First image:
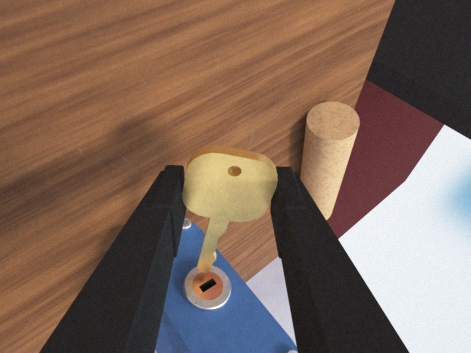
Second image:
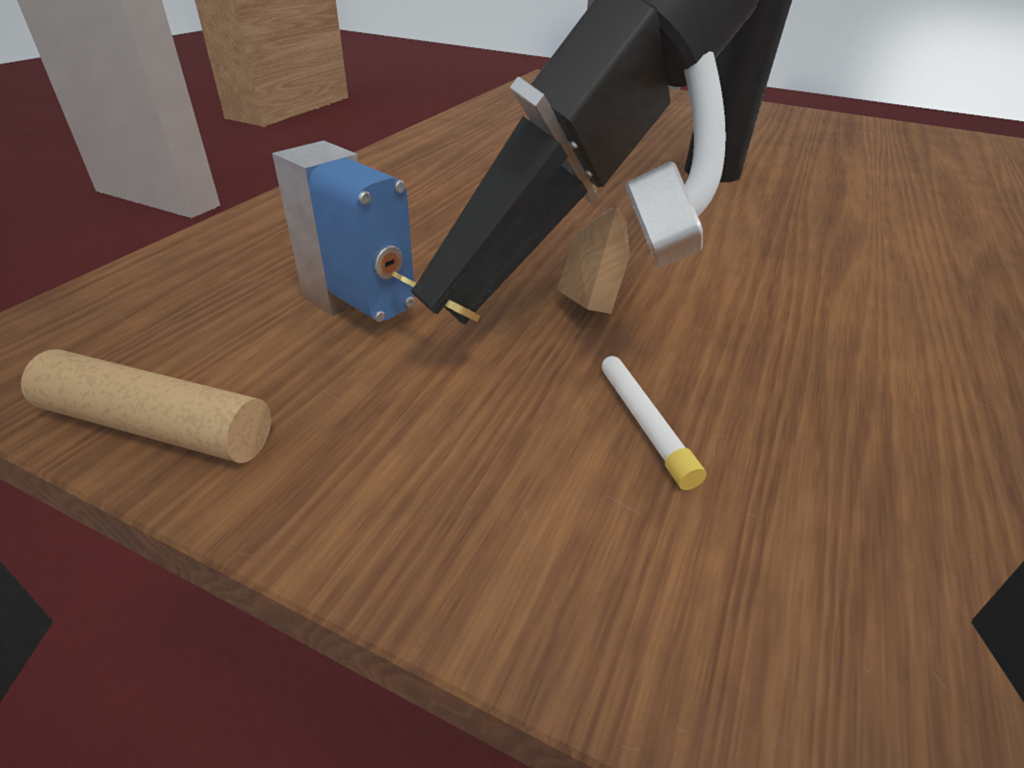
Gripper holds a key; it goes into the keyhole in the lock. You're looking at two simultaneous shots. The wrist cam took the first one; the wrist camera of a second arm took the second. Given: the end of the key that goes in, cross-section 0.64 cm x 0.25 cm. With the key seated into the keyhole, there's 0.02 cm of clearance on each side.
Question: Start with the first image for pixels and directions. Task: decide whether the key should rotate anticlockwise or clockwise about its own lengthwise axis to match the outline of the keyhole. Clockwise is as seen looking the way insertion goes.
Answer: Anticlockwise
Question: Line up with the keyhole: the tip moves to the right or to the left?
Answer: Right
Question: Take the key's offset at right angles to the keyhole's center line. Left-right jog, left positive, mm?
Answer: -3.2 mm
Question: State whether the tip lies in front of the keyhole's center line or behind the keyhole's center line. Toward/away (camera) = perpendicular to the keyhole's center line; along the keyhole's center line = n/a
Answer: Behind
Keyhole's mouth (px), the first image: (207, 285)
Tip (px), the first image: (204, 269)
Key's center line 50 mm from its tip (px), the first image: (230, 180)
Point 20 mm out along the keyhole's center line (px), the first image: (217, 257)
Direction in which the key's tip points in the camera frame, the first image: [-0.22, 0.73, 0.65]
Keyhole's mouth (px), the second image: (389, 263)
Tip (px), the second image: (393, 273)
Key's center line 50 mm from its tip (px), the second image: (455, 307)
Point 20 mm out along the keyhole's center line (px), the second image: (413, 275)
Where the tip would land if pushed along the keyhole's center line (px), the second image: (389, 271)
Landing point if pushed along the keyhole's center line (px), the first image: (202, 274)
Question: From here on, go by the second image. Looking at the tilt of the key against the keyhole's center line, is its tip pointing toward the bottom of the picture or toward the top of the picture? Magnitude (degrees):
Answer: 0 degrees
